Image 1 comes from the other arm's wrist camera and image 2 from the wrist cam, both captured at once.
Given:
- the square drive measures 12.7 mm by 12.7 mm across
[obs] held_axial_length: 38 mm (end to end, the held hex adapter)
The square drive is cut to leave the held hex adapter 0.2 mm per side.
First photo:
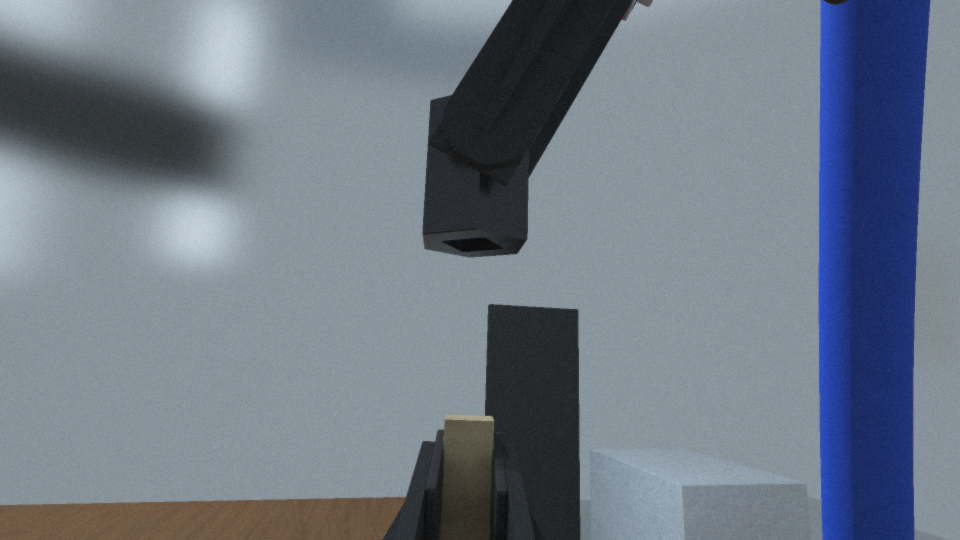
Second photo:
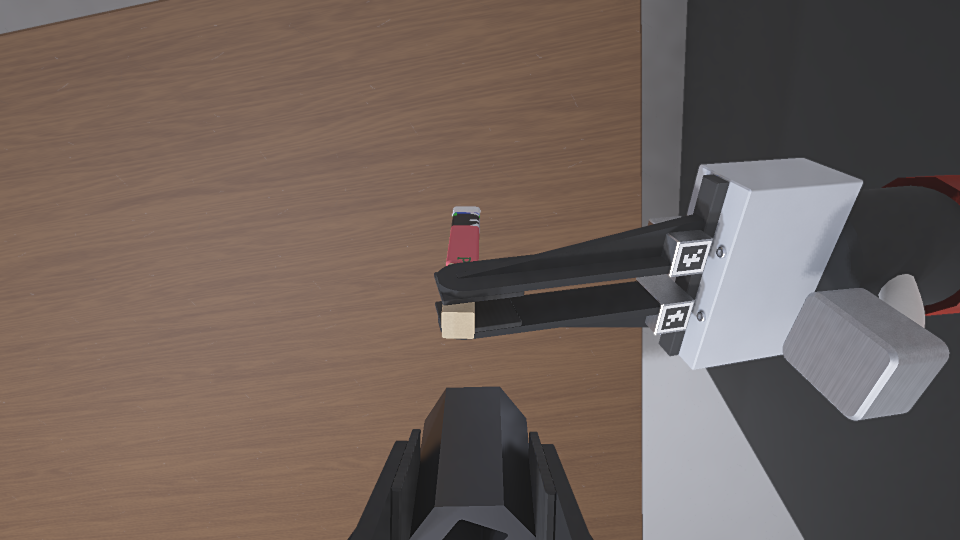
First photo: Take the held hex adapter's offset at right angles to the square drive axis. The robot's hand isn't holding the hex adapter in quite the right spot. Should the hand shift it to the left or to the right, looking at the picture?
It should shift it to the right.

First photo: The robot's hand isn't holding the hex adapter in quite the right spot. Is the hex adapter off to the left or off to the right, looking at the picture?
It's off to the left.

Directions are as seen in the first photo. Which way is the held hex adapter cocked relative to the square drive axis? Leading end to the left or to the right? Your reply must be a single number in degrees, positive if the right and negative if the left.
0

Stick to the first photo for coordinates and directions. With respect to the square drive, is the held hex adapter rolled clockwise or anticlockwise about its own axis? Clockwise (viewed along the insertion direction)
clockwise

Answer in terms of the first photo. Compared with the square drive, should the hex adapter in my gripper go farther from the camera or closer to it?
It should go farther from the camera.

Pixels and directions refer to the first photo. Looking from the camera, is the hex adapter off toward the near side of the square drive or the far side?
Near side

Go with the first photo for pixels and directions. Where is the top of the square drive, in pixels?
(469, 417)

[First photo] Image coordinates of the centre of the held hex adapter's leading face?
(473, 245)

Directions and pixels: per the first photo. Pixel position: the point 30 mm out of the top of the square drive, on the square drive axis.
(473, 306)

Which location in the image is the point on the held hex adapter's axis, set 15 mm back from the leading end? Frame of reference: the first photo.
(475, 192)

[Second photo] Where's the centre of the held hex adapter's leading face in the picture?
(475, 418)

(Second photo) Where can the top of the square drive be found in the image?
(458, 325)

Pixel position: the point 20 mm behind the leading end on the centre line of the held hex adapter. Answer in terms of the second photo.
(473, 476)

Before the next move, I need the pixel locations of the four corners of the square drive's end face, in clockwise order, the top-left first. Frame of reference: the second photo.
(441, 311), (474, 312), (474, 338), (441, 338)

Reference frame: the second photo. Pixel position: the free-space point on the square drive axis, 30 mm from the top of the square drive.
(453, 380)

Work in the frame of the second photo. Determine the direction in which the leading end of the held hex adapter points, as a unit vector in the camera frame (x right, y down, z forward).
[0.01, -0.51, 0.86]

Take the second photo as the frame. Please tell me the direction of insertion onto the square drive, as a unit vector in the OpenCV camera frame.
[0.01, -0.51, 0.86]

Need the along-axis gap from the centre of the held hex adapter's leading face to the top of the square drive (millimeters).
46 mm

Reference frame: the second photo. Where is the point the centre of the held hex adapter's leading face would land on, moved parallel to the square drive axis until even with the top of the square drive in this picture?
(477, 327)

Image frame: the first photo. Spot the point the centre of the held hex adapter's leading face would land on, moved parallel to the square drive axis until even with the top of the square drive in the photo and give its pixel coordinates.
(466, 420)

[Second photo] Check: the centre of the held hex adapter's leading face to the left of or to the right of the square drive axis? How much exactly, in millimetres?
right, 8 mm

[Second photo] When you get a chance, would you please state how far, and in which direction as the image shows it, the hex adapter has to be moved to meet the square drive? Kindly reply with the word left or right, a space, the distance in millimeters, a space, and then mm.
left 8 mm

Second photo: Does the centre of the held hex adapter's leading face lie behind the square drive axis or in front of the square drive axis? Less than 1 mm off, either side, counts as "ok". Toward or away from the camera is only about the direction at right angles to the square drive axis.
ok

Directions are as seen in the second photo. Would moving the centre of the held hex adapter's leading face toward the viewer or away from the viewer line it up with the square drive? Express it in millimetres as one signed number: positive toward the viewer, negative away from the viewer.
0
